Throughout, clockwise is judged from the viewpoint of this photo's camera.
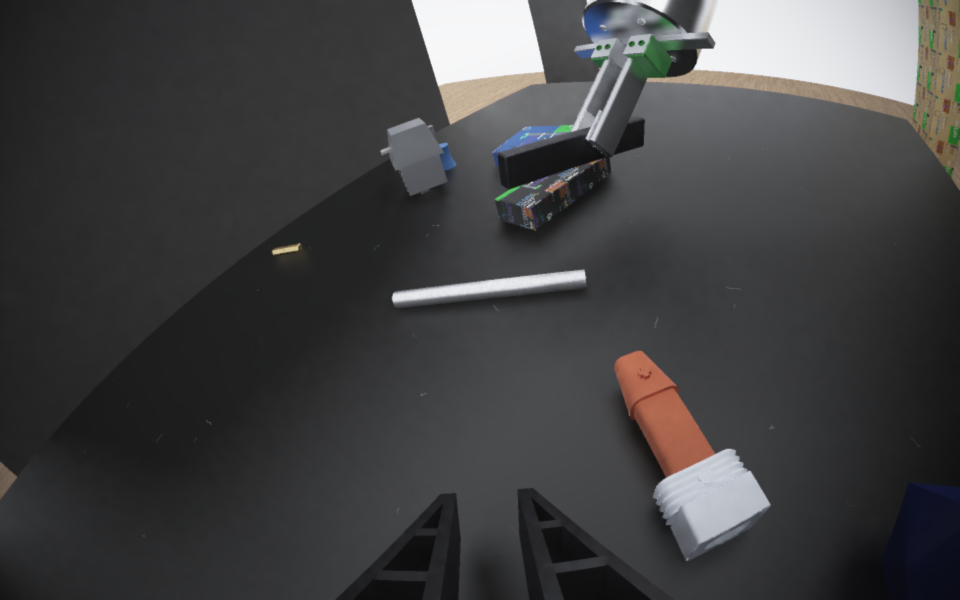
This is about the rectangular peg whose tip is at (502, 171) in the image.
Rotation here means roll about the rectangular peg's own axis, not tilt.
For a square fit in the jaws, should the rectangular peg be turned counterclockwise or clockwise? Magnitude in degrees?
counterclockwise, 11°
